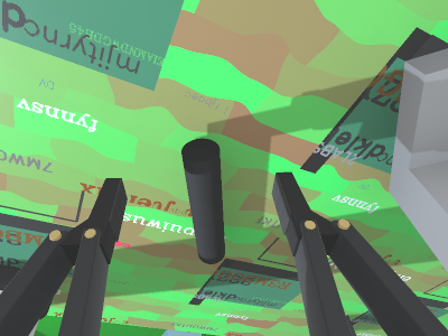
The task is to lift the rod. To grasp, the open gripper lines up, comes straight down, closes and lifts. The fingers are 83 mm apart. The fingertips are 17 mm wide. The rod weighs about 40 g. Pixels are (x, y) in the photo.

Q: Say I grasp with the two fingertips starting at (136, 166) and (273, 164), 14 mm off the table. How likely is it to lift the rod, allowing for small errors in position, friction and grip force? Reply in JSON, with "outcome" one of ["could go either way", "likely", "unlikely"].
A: {"outcome": "could go either way"}
